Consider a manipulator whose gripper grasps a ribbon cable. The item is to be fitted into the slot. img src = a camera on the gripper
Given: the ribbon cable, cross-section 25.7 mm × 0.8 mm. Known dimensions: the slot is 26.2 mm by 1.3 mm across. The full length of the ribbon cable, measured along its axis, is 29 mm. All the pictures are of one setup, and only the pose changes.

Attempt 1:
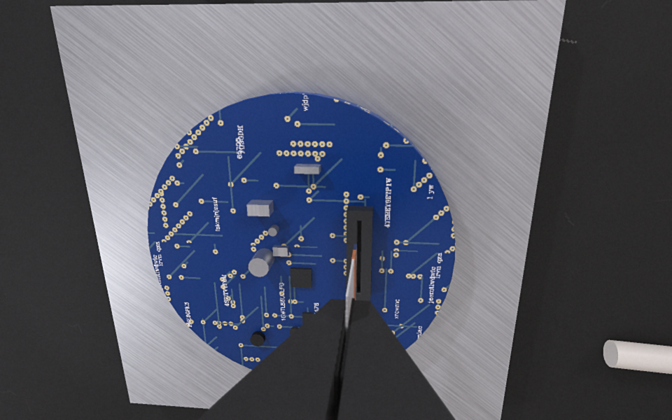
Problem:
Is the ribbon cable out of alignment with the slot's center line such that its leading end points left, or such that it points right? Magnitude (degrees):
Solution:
0.0°

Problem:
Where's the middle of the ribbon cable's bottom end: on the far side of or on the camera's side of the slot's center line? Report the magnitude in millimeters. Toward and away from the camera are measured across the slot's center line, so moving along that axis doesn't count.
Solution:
0 mm

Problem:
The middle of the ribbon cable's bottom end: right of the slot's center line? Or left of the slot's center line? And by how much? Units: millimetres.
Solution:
0 mm

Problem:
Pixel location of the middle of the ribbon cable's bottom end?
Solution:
[355, 284]

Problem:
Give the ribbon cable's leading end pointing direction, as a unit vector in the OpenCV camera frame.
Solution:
[0.09, -0.32, 0.94]

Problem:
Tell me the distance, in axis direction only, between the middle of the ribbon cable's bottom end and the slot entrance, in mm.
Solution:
18

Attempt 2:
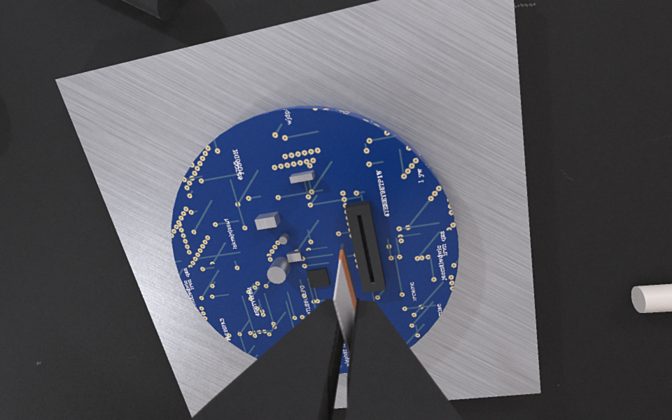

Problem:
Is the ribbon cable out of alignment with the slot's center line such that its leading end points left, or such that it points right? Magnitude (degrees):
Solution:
3.2° left

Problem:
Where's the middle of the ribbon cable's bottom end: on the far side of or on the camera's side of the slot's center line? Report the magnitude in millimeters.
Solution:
2 mm to the camera's side

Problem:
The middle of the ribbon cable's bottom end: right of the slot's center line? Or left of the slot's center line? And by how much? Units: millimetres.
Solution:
3 mm left

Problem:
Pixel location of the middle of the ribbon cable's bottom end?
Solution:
[352, 283]

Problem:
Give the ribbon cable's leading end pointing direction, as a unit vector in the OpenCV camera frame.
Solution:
[0.06, -0.35, 0.93]

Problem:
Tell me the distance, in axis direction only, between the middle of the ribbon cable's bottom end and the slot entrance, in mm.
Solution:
27

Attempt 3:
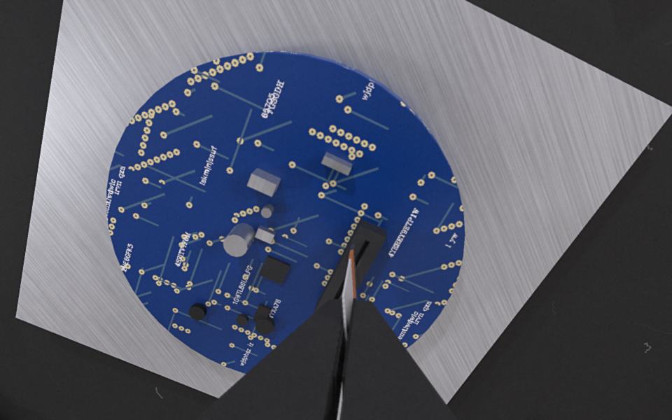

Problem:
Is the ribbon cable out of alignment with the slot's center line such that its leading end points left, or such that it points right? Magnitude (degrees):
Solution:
0.9° right

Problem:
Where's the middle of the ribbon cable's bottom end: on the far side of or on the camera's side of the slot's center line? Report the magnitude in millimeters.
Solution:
1 mm to the far side

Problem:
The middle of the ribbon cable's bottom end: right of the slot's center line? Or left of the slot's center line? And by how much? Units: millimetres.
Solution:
2 mm right

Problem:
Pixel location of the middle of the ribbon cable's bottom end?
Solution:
[355, 284]

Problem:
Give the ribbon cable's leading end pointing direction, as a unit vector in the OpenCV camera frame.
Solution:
[0.09, -0.32, 0.94]

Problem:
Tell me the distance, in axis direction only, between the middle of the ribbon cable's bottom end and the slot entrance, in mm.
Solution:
2
